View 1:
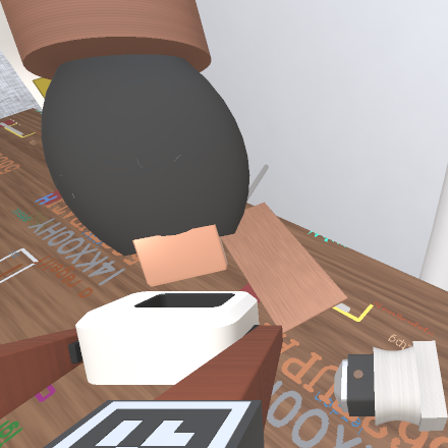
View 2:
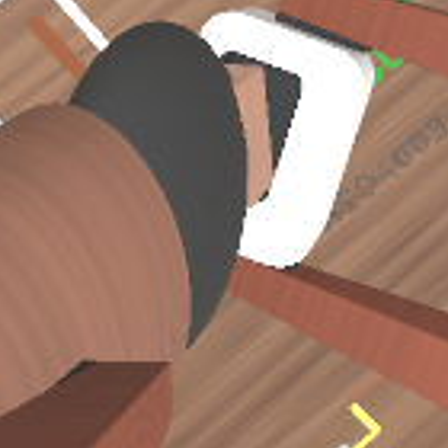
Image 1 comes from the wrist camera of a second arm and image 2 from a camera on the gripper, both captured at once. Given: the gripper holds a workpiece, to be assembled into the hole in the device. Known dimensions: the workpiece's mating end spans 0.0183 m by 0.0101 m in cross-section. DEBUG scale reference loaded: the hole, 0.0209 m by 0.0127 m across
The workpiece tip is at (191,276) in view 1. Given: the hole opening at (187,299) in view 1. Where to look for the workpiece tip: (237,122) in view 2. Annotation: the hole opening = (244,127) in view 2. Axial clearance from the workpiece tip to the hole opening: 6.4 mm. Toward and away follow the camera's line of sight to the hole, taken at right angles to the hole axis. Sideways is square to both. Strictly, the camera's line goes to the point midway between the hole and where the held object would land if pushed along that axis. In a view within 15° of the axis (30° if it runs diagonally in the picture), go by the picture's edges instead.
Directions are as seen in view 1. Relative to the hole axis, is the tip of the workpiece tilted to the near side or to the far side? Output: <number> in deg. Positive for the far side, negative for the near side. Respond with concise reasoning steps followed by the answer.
If it were straight, the workpiece would be seen about 79° from end-on
It's seen about 86° from end-on
Its tail end leans 86 - 79 = 7° to the far side, so its tip points to the near side
=> -7
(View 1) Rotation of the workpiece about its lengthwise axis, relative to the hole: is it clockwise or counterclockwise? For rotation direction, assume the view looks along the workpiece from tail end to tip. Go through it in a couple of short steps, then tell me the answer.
Across its tip, its midline runs from (154,284) to (226,268)
Matched to the hole, that would run from (159,282) to (224,269)
So it's rolled about 20° counterclockwise
=> Counterclockwise
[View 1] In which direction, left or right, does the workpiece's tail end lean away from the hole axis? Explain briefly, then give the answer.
Tip at (191,276)
50 mm back along its center line: (124,61)
If it were straight, that would be at (164,54)
The difference has a component of 42.9 px left
At about 5.28 px/mm, that's 42.9 / 5.28 = 8.1 mm
Its tail end leans asin(8.1 / 50) = 9° that way, so its tip points right
=> Left
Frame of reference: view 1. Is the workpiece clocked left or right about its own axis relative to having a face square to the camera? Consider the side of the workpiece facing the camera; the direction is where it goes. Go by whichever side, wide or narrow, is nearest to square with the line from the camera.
Left
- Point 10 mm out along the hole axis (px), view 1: (182,262)
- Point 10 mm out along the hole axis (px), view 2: (227,138)
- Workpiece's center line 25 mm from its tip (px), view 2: (172,184)
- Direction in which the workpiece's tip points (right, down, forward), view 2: [0.11, -0.41, 0.90]
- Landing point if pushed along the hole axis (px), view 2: (247,116)
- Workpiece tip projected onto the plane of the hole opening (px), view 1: (194,299)
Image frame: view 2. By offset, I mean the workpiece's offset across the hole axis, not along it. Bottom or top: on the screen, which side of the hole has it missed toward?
top
